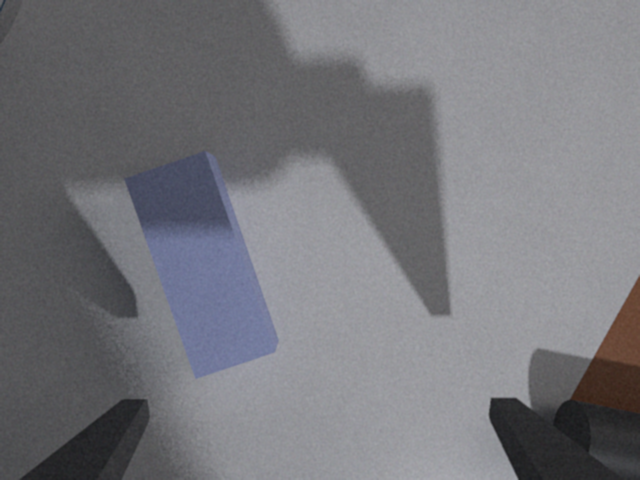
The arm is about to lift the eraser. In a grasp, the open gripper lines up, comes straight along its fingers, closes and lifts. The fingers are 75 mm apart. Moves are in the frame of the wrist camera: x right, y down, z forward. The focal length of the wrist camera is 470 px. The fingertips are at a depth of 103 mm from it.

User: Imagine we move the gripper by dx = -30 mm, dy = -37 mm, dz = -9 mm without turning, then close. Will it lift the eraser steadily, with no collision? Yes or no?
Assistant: No
